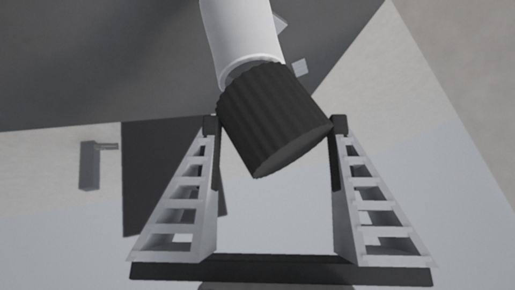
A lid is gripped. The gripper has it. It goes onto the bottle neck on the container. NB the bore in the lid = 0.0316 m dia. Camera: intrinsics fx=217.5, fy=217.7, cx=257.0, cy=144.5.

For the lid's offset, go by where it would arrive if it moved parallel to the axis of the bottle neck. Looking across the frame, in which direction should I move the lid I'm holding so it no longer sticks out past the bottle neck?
To the right.

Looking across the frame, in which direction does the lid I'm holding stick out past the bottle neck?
To the left.

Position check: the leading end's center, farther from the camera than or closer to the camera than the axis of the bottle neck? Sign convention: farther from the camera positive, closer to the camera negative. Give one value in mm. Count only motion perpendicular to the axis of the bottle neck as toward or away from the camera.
+0.7

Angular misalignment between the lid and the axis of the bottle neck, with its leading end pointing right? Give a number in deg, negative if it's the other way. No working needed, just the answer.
-18

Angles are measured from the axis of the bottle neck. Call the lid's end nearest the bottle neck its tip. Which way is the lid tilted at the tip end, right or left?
Left

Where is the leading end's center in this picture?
(253, 96)

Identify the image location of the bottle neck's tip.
(253, 80)

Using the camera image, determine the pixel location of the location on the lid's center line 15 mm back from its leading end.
(272, 123)

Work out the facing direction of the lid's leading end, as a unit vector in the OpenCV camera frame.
[-0.51, -0.81, 0.31]

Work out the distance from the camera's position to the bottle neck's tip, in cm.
9.7 cm

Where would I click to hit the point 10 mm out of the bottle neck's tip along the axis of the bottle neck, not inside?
(258, 100)

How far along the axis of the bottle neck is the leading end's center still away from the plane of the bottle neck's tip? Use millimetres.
7.1 mm

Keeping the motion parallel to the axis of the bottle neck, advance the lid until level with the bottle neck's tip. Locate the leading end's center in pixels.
(250, 82)
